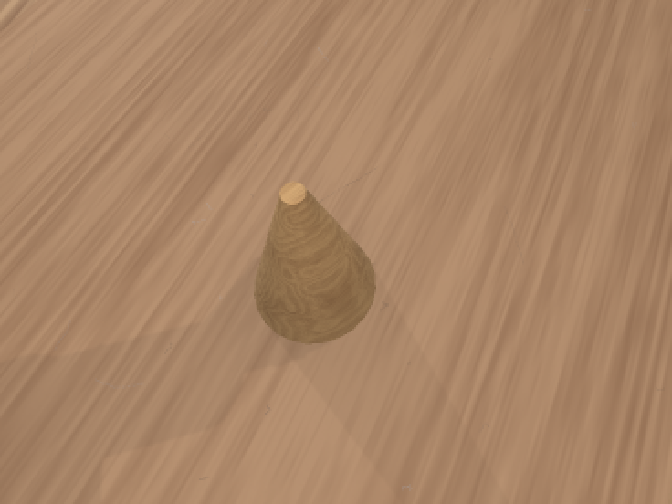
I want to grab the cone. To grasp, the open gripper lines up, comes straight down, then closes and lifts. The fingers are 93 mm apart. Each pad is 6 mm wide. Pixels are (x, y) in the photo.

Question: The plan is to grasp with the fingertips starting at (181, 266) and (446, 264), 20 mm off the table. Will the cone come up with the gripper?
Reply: Yes.
